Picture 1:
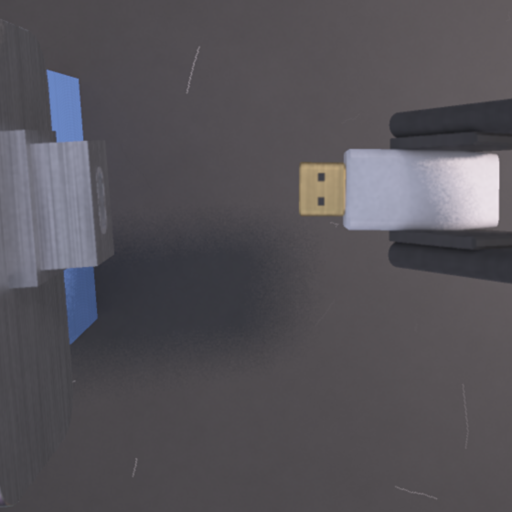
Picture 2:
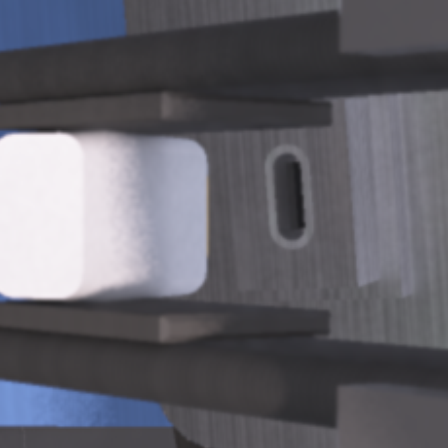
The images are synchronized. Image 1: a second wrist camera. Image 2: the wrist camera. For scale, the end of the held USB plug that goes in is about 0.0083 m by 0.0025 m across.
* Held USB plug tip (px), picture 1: [299, 189]
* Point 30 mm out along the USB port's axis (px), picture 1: [299, 187]
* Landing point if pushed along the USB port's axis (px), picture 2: [306, 194]
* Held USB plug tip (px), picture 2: [195, 216]
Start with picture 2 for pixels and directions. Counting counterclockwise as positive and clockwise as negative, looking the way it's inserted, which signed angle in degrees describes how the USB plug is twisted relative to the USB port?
-3°
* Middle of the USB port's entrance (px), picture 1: [101, 200]
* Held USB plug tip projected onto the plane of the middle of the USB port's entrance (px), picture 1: [99, 202]
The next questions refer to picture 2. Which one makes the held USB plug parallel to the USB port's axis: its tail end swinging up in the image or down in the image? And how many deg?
4° down
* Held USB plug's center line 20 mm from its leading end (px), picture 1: [428, 190]
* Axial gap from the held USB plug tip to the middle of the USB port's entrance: 30 mm
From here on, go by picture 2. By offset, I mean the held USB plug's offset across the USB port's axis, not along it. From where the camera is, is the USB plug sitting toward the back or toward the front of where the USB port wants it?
front
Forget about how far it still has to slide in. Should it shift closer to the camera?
No
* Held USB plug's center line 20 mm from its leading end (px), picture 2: [97, 216]
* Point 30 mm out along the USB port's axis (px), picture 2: [175, 219]
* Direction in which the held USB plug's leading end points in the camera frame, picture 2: [0.49, 0.01, 0.87]
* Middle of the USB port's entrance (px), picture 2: [289, 196]
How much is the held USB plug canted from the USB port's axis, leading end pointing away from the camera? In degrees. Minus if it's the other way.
1
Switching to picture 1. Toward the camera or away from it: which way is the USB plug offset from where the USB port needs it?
Toward
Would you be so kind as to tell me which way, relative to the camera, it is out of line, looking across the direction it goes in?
Toward the camera
